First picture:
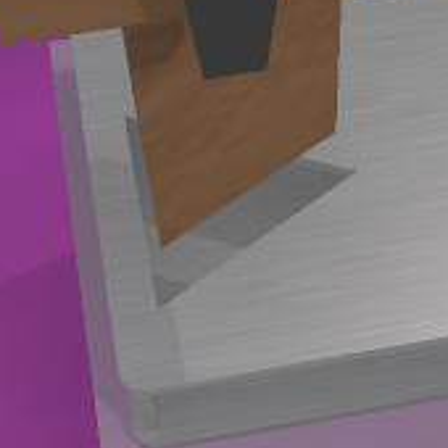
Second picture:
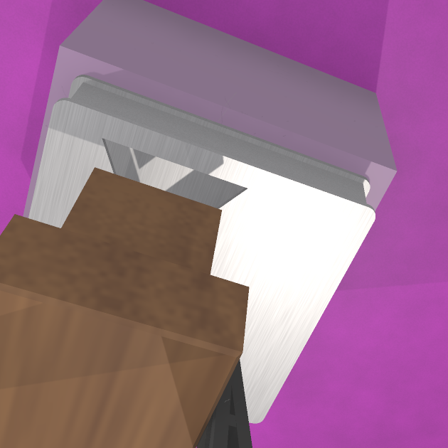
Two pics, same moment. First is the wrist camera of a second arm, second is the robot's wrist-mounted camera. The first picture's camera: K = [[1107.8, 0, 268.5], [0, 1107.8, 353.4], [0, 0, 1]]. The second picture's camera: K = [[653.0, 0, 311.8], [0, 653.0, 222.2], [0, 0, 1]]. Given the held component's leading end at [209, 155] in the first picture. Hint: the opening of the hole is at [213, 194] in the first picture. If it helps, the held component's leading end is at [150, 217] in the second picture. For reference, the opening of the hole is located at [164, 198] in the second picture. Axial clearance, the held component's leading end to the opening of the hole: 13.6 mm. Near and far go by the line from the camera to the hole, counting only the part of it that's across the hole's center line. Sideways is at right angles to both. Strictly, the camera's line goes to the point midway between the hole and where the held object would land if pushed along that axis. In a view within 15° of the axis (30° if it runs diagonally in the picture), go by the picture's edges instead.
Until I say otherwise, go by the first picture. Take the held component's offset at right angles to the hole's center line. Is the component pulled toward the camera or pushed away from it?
pulled
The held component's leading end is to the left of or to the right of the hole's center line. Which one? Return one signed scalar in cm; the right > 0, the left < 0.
0.0
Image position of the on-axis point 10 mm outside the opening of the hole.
[209, 158]
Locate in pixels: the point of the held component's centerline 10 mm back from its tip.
[206, 115]
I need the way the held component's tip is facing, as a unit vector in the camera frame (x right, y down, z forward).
[0.02, 0.54, 0.84]
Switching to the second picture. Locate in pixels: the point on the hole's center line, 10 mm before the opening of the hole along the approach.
[159, 214]
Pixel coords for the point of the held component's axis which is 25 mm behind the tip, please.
[133, 263]
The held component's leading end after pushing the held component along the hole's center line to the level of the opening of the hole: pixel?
[157, 195]
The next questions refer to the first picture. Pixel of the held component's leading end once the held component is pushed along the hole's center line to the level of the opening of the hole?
[214, 204]
